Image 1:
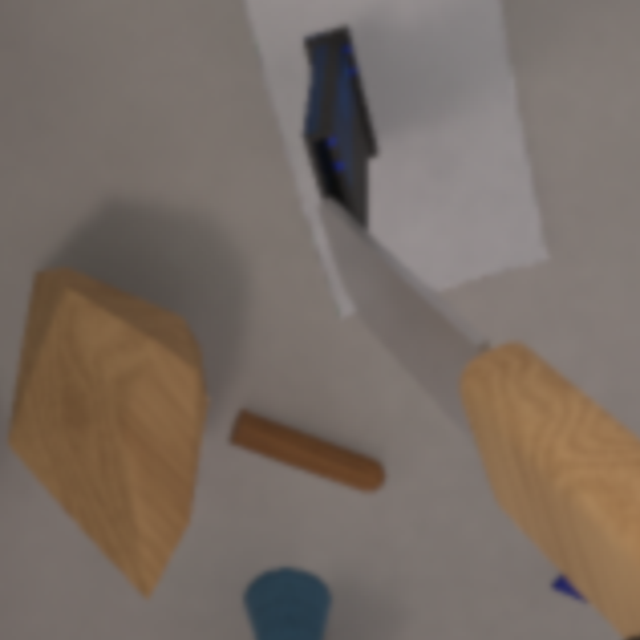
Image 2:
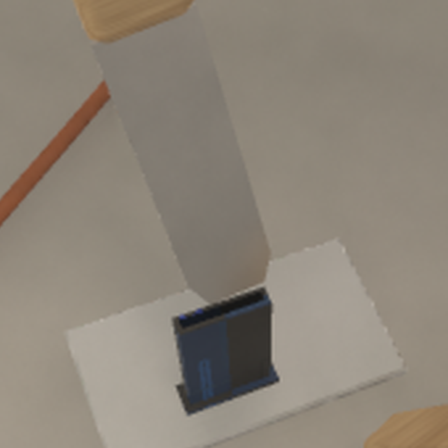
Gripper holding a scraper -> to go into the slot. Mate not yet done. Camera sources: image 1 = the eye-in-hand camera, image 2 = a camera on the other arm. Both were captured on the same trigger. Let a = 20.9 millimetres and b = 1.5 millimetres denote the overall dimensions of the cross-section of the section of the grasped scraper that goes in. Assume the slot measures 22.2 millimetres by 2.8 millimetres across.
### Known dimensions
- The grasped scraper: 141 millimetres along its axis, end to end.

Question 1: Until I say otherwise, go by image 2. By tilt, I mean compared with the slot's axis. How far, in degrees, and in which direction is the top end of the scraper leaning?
12° to the left
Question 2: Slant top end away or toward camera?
toward
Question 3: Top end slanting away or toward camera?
away
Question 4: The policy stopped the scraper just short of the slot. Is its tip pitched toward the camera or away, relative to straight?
Its tip is pitched toward the camera.
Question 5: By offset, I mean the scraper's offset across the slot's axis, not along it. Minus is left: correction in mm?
-4.0 mm
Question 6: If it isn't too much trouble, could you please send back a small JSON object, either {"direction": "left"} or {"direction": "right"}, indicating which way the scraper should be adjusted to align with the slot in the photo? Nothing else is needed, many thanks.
{"direction": "left"}
